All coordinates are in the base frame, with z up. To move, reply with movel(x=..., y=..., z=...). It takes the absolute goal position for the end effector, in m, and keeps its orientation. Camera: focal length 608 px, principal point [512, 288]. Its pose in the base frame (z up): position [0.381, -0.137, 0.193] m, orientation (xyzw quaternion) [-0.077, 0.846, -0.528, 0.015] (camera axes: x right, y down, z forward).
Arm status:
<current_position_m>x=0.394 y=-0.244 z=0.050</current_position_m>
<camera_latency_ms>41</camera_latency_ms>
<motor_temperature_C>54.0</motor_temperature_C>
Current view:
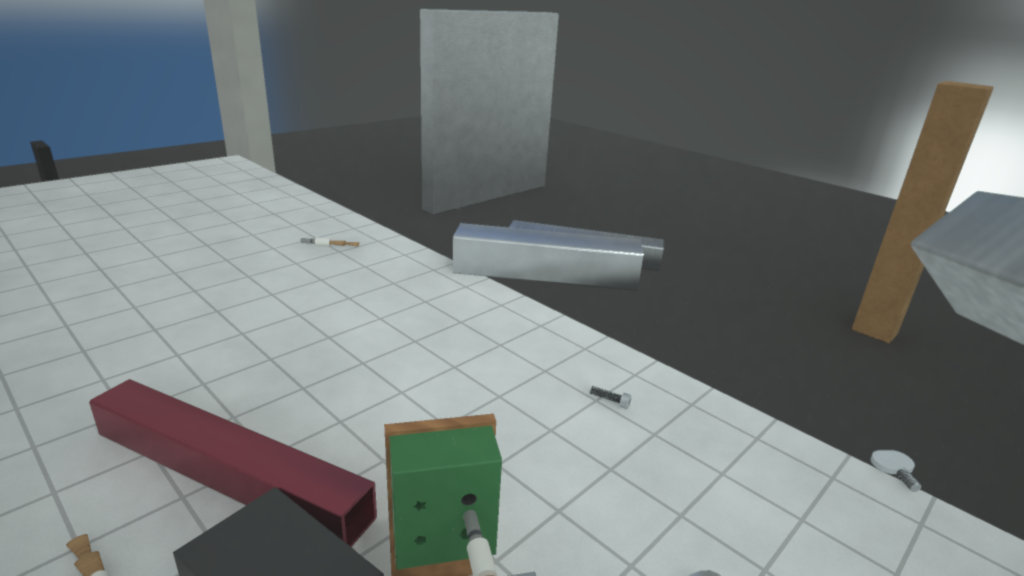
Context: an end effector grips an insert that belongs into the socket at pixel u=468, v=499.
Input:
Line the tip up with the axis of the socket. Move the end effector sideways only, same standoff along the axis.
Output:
movel(x=0.394, y=-0.244, z=0.055)
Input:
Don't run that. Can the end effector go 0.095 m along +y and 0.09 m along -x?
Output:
movel(x=0.304, y=-0.149, z=0.050)
